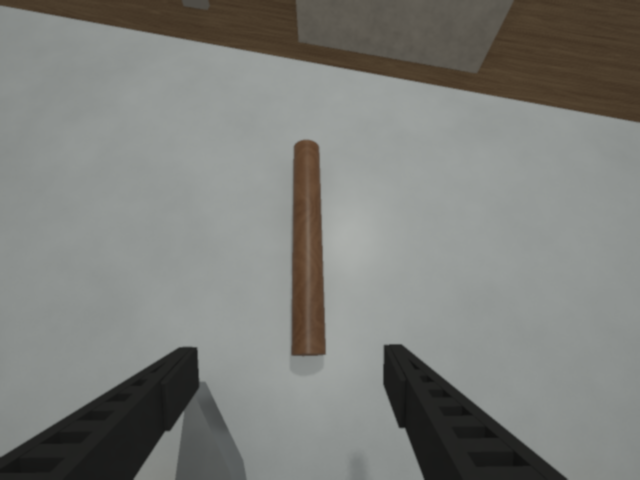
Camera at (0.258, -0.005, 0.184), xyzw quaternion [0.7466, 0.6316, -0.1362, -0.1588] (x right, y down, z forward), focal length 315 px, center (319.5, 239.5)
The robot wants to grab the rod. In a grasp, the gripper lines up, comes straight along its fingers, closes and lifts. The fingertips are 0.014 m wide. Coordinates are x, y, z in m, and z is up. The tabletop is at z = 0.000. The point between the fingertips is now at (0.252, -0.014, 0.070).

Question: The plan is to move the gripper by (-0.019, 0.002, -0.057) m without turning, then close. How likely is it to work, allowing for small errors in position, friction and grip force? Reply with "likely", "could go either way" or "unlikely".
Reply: likely

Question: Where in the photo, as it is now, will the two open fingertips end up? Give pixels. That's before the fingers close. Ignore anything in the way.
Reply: (241, 333) and (359, 331)

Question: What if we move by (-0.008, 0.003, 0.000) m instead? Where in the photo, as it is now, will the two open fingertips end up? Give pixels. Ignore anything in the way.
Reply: (209, 341) and (387, 339)

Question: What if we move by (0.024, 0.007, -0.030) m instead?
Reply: (243, 431) and (400, 429)

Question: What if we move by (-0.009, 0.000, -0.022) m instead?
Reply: (217, 345) and (367, 343)

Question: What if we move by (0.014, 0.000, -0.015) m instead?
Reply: (213, 408) and (384, 406)

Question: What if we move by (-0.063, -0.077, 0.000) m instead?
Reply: (2, 235) and (157, 233)

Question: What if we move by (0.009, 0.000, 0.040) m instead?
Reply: (132, 403) and (427, 399)

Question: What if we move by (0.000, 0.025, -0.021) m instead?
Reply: (280, 357) and (433, 356)
